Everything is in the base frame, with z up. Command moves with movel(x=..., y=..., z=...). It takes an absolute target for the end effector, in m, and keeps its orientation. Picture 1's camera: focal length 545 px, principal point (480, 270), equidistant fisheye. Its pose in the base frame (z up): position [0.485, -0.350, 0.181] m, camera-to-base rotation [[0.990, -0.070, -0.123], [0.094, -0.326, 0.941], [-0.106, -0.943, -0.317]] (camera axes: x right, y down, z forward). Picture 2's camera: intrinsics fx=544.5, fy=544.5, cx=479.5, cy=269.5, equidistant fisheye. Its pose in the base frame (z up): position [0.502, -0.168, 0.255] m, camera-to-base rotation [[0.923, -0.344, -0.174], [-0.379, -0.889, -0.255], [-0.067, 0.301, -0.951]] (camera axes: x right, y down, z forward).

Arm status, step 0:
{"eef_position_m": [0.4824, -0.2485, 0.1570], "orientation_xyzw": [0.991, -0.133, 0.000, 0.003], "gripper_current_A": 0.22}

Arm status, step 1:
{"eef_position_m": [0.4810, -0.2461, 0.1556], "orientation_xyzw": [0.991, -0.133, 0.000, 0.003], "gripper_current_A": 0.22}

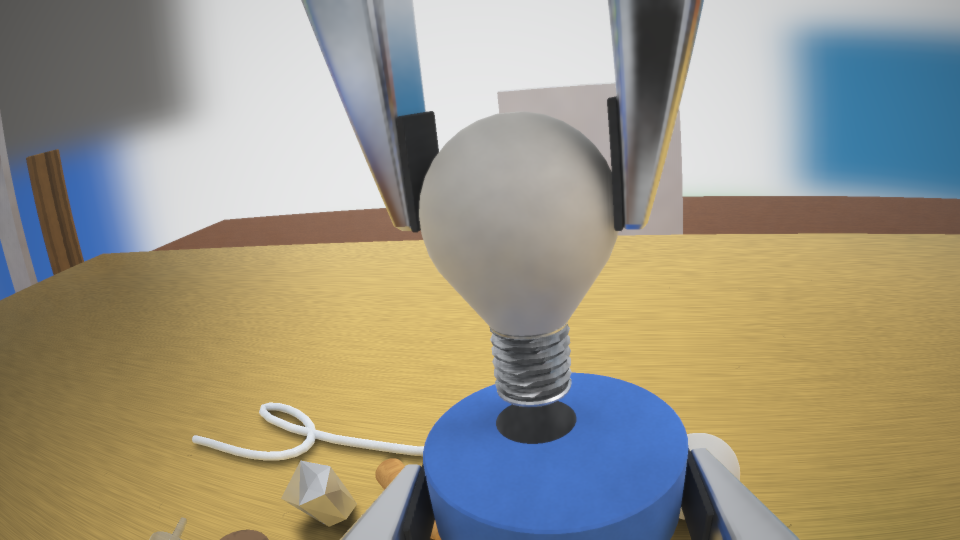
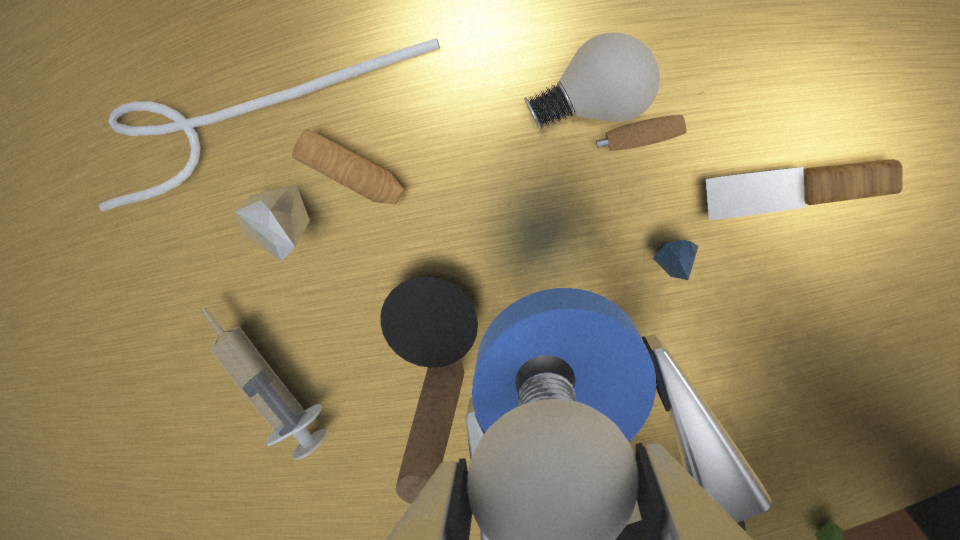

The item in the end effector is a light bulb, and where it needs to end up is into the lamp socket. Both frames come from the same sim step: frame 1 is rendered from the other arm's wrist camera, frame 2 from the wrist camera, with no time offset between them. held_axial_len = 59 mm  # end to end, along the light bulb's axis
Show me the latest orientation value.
[0.991, -0.133, 0.000, 0.003]
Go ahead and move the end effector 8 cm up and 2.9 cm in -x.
movel(x=0.4520, y=-0.2461, z=0.2356)
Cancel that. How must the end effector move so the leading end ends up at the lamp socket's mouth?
movel(x=0.4810, y=-0.2461, z=0.1471)
